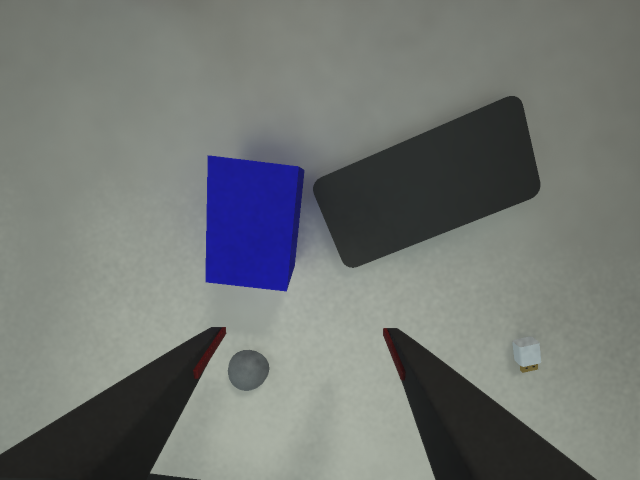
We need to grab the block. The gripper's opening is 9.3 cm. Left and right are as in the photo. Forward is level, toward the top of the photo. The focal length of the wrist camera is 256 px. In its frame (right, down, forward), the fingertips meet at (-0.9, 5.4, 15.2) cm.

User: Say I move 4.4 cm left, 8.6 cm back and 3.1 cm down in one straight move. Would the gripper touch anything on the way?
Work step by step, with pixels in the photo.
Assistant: Path of the gripper's tip: (304, 330) to (253, 405)
Height above the table: 7.2 cm to 4.1 cm
Nothing is in the way.
Answer: No
